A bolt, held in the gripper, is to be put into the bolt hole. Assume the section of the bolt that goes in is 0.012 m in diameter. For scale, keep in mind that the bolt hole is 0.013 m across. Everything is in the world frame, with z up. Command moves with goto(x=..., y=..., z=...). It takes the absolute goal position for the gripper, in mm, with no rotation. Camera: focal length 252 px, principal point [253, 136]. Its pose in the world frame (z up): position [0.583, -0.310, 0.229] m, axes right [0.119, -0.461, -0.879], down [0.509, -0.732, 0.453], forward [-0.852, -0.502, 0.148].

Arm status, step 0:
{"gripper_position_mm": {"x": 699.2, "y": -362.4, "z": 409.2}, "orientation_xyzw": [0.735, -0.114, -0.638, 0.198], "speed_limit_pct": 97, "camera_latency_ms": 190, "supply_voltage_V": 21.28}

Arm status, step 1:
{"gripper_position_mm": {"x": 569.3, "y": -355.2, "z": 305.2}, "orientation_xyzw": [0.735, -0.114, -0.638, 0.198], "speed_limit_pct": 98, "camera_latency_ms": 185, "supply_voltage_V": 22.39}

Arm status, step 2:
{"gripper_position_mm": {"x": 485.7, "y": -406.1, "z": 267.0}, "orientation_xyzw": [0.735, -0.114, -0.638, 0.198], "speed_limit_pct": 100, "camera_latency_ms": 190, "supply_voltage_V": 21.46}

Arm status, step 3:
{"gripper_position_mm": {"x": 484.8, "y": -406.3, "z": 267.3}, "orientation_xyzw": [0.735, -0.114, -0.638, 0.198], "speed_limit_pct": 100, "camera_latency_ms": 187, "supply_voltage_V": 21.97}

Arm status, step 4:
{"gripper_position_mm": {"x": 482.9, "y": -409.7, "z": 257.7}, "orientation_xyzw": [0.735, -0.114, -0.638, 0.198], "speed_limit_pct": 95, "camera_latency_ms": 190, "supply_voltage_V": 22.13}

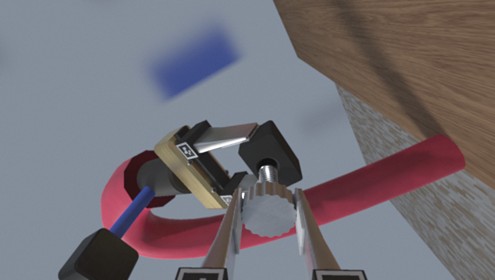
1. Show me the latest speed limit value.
95%
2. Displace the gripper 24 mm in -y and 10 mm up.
goto(x=482.9, y=-433.7, z=267.7)
